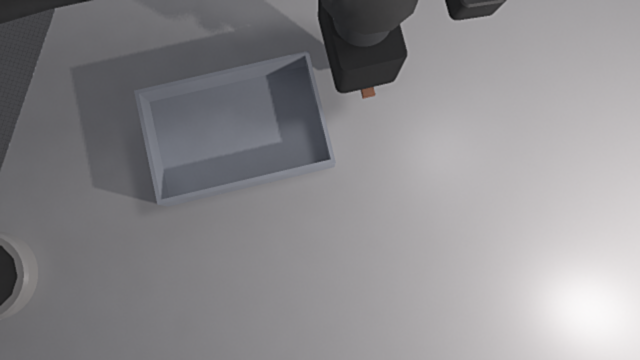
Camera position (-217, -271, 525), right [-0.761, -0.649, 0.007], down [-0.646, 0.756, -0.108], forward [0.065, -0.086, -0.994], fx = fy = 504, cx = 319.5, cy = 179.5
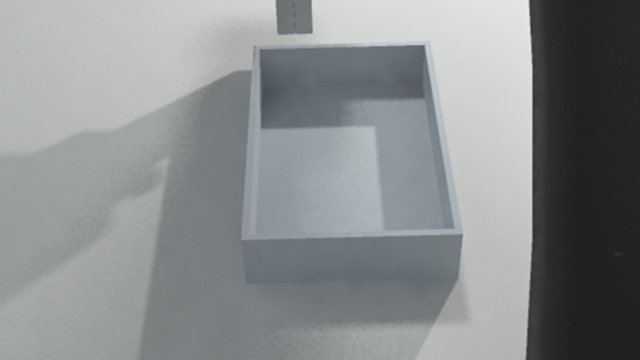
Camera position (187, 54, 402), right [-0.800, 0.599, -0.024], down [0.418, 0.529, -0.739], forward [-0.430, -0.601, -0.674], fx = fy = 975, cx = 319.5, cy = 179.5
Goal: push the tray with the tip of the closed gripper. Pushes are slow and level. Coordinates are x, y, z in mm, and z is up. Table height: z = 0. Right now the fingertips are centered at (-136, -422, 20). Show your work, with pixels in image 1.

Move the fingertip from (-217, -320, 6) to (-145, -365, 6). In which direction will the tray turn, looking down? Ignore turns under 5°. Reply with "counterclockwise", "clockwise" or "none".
Center of mass: (238, 131)
Path: (347, 198) to (322, 120)
Looking along the push, its line passes 87 mm right of the center of mass.
Pushing on the right turns it counterclockwise.
Answer: counterclockwise
